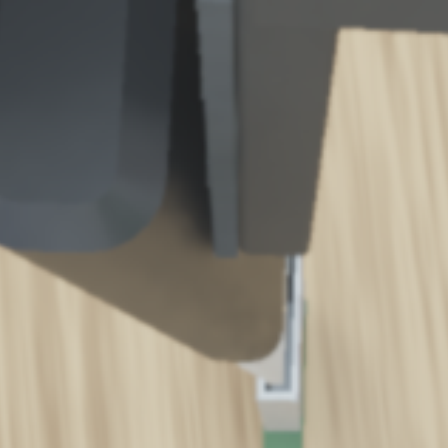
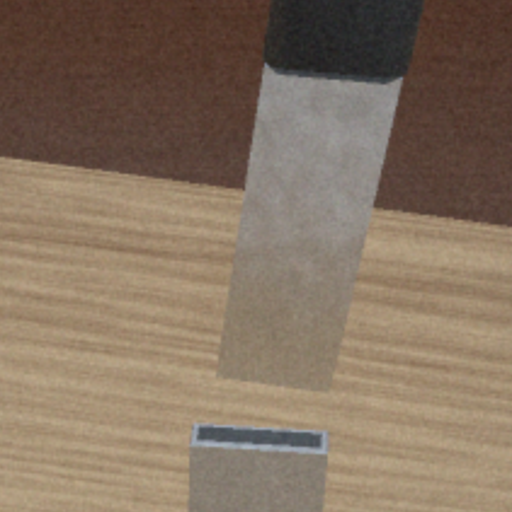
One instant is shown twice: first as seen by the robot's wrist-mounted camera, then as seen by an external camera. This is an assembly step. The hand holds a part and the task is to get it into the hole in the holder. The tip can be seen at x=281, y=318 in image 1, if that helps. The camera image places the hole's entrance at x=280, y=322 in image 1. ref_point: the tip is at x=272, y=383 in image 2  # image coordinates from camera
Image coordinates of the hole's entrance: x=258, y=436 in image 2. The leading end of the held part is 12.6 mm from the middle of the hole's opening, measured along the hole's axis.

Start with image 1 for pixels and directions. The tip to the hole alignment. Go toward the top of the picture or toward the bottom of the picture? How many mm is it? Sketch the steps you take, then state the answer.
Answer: Tip at x=281, y=318, hole at x=280, y=322
Gap along the axis ≈ 12.6 mm
Pushed straight in, it lands at x=283, y=333
Its miss has a component of 11.2 px toward the bottom of the picture
Scale that way ≈ 5.87 px/mm
Offset = 11.2 / 5.87 = 1.9 mm
=> 1.9 mm up

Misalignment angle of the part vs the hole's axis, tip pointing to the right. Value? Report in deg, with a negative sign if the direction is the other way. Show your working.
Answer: Tip at x=281, y=318
50 mm back along its center line: x=252, y=278
If it were straight, that would be at x=273, y=237
The difference has a component of 20.2 px to the left
At about 8.18 px/mm, that's 20.2 / 8.18 = 2.5 mm
Its rear end leans asin(2.5 / 50) = 3° that way, so its tip points to the right
=> 3

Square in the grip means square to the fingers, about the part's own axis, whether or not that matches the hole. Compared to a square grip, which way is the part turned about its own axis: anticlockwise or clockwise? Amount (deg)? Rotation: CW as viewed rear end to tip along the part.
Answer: 1° anticlockwise

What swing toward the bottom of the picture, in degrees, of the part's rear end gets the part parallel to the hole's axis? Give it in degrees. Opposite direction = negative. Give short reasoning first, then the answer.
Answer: Tip at x=281, y=318
50 mm back along its center line: x=252, y=278
If it were straight, that would be at x=273, y=237
The difference has a component of 40.6 px toward the bottom of the picture
At about 7.95 px/mm, that's 40.6 / 7.95 = 5.1 mm
Its rear end leans asin(5.1 / 50) = 6° that way, so its tip points toward the top of the picture
=> -6
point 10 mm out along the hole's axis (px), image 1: x=279, y=310
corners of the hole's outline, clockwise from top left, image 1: x=269, y=254, x=296, y=255, x=291, y=392, x=264, y=392
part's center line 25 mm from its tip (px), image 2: x=293, y=274
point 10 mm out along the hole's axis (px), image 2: x=260, y=395
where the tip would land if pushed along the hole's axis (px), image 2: x=269, y=435
